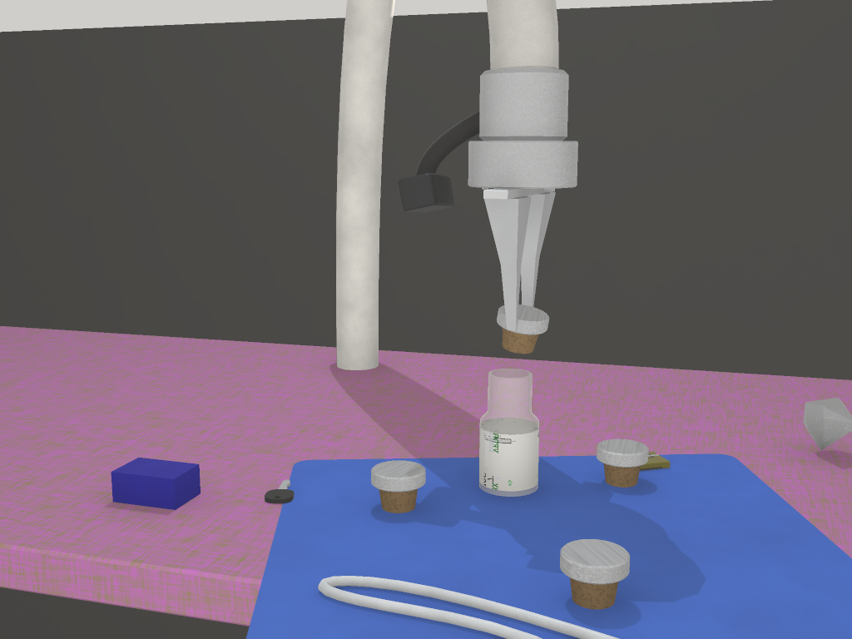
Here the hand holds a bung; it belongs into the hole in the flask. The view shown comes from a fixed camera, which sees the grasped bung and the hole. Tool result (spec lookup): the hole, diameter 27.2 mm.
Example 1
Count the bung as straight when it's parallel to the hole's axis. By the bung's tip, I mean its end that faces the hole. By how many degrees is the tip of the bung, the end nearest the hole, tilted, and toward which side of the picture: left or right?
9° to the left

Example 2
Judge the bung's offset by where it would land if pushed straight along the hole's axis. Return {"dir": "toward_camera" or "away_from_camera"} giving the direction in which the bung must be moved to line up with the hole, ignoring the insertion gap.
{"dir": "toward_camera"}

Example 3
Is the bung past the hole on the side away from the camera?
Yes

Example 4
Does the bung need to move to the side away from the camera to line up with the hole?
No

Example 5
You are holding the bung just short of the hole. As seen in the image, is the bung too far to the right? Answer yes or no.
Yes

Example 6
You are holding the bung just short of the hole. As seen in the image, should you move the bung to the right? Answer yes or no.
No

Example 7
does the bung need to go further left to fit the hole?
yes

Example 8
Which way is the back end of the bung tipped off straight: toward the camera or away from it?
The back end is tipped toward the camera.
